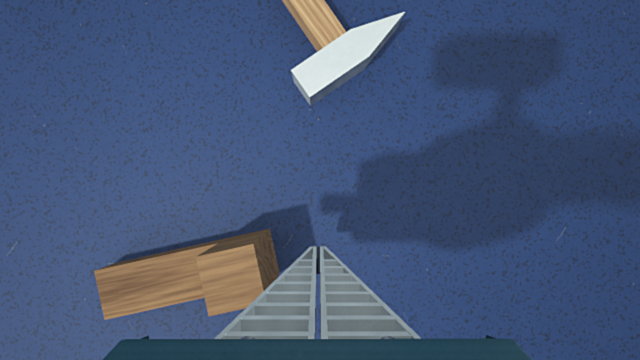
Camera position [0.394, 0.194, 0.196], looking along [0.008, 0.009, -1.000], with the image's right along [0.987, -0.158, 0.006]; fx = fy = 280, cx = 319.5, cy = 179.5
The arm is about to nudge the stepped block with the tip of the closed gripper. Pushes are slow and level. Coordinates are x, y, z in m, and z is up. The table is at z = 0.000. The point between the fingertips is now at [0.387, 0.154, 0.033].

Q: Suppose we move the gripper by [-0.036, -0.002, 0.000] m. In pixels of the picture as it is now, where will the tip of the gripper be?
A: [257, 266]

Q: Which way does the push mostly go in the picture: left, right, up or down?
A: left

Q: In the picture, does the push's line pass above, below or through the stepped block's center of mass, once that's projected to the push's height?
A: Through it

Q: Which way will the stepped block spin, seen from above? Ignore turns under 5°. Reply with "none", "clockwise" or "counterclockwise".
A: none

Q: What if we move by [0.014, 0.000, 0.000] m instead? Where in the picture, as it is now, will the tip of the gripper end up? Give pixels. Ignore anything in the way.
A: [341, 249]

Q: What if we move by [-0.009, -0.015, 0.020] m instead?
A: [304, 296]
